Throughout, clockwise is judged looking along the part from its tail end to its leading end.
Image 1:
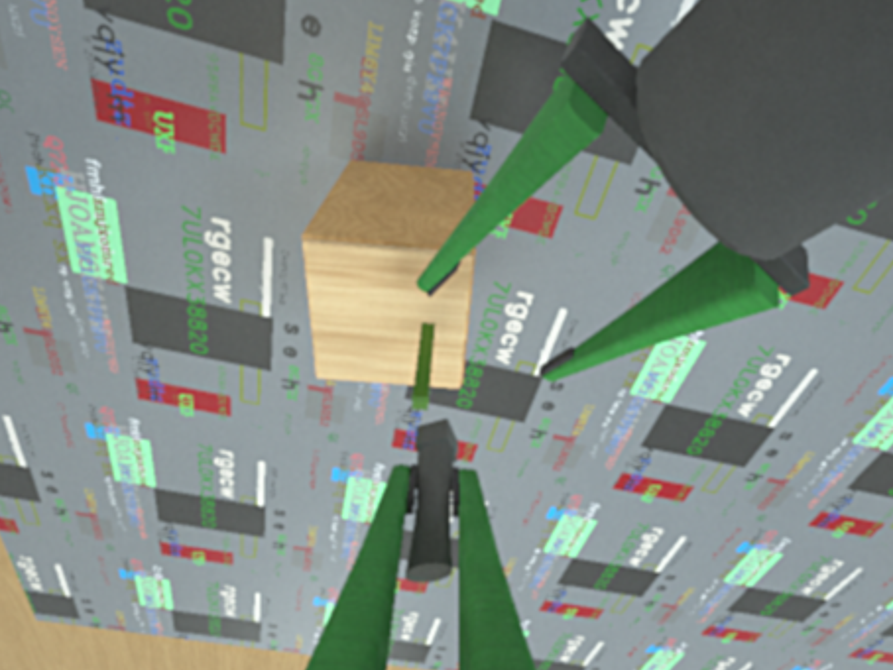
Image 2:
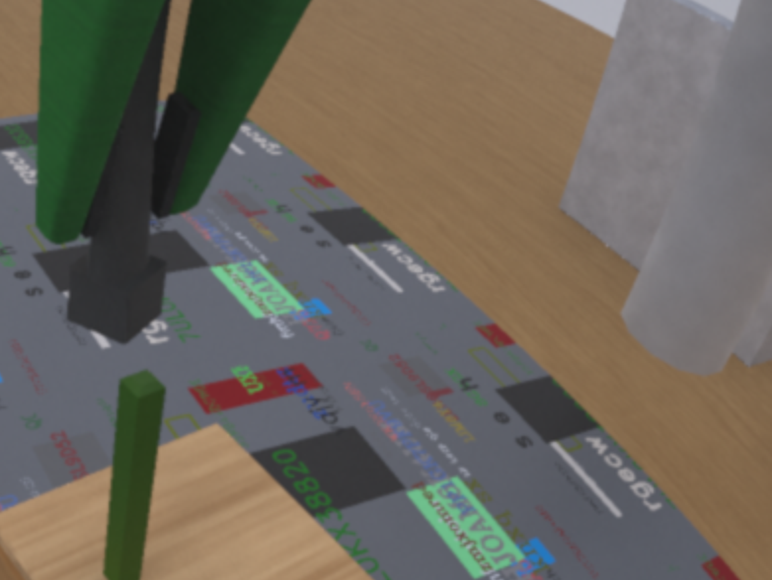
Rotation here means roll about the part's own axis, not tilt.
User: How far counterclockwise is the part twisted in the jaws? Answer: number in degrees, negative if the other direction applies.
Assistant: 23
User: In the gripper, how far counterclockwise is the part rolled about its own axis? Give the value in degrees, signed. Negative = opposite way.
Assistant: 23
